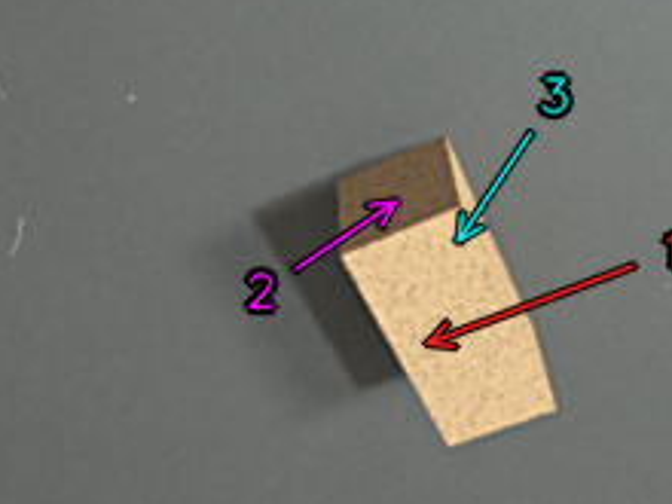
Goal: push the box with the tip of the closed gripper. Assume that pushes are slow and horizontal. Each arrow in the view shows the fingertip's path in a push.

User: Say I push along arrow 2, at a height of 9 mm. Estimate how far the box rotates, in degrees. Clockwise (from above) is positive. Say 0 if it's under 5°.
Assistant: 30
